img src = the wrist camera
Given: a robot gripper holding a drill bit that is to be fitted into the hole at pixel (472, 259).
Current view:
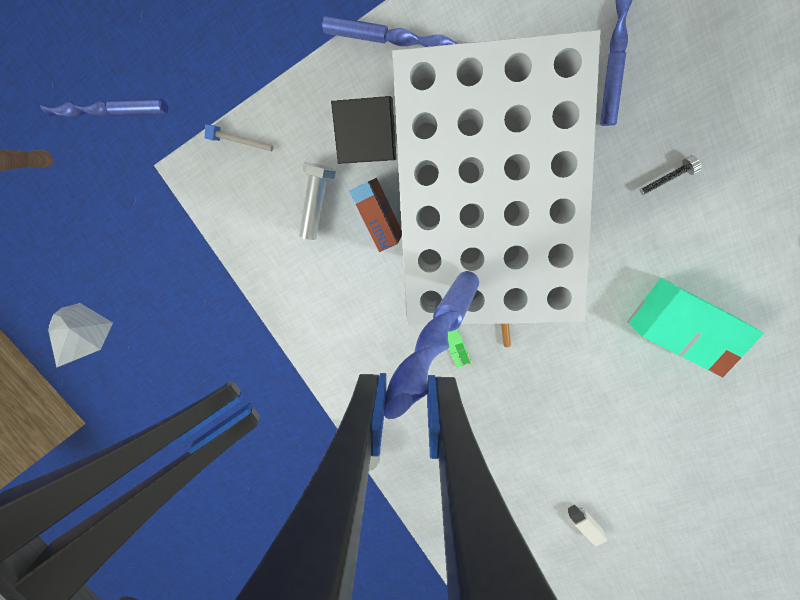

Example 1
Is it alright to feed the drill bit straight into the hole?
No. Swing the drill bit's tail end 13 degrees right and 7 degrees up in the image, pivoting on its leading end. Move the drill bit 2 mm right and 11 mm up in the image. Then guide it straight in.
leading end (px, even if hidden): (468, 281)
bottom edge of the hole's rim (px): (471, 271)
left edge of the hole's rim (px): (460, 259)
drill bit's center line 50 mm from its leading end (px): (446, 320)
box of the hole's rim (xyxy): [460, 247, 484, 271]
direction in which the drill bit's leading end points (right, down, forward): [0.32, -0.35, 0.88]
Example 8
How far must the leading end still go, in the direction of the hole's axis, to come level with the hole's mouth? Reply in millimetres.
Can't tell exactly when looking along the axis: roughly 0 to 19 mm. A side view would settle it.
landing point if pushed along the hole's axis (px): (467, 280)
